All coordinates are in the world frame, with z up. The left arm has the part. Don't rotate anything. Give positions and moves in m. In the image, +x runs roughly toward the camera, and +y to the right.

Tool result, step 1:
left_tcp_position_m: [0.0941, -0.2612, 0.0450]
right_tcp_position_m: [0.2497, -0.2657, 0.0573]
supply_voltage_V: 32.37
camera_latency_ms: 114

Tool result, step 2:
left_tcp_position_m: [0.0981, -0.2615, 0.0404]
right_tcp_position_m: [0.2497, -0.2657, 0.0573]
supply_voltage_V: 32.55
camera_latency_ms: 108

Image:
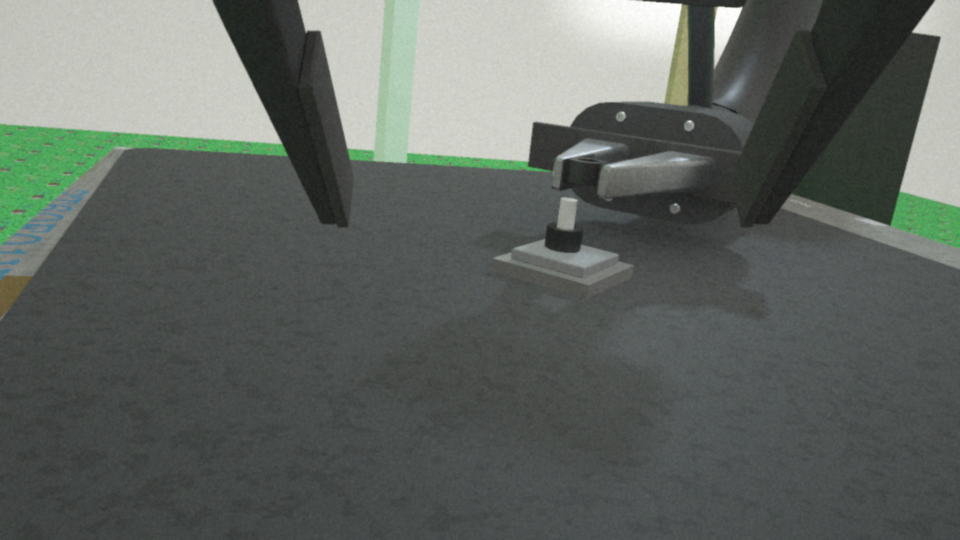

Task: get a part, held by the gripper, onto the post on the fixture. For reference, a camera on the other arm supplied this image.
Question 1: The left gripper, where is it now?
[0.0981, -0.2615, 0.0404]
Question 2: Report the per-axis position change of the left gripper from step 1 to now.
[0.0040, -0.0003, -0.0046]
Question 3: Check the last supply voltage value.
32.55 V
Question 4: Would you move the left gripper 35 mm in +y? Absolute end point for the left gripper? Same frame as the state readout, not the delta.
[0.0981, -0.2265, 0.0404]
